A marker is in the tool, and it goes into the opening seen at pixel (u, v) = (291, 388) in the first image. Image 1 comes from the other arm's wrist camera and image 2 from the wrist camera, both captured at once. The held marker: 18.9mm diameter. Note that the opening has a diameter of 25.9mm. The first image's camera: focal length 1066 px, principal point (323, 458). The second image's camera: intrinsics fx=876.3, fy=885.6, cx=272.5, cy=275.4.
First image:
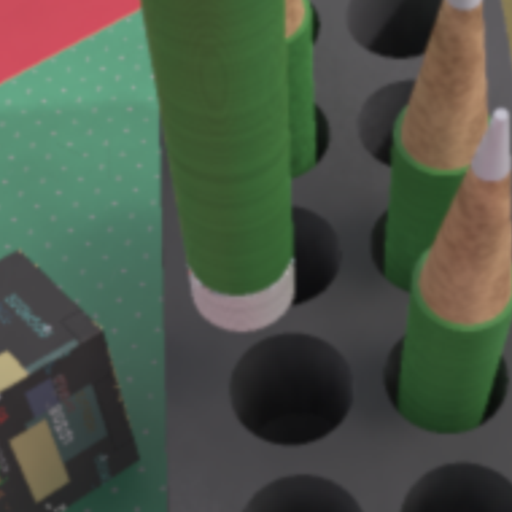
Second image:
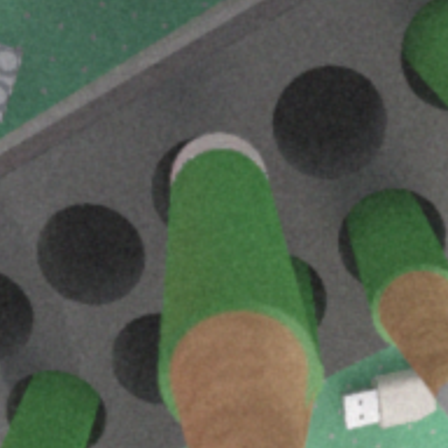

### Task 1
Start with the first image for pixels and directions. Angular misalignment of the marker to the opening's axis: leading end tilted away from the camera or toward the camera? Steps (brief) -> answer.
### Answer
If it were straight, the marker would be seen about 31° from end-on
It's seen about 34° from end-on
Its tail end leans 34 - 31 = 3° away from the camera, so its leading end points toward the camera
So: Toward
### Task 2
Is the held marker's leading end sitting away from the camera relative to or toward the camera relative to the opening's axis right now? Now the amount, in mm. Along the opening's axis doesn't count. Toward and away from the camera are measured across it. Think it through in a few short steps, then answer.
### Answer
The first image: leading end at (243, 291), opening at (291, 388)
The second image: leading end at (219, 178), opening at (207, 191)
Let g be the gap along the axis, d the offset away from the first image's camera, and s the offset to the right in the first image
s ≈ -6.9 mm
In the first image it looks 19.0 mm out along the axis: 0.43 g + 0.9 d + 0.03 s = 19.0
In the second image it looks -2.8 mm out along the axis: 0.31 g - 0.65 d + 0.69 s = -2.8
Solving: g = 25.5 mm, d = 9.2 mm
So: Away, 9.2 mm
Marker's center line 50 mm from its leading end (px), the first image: (223, 96)
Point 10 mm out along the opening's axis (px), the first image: (289, 366)
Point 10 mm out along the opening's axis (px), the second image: (204, 205)
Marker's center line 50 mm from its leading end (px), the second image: (229, 277)
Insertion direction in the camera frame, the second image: [-0.02, -0.39, 0.92]
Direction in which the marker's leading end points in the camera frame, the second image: [-0.09, -0.39, 0.92]
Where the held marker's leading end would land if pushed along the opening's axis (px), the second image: (223, 145)
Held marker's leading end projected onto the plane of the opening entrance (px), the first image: (253, 353)
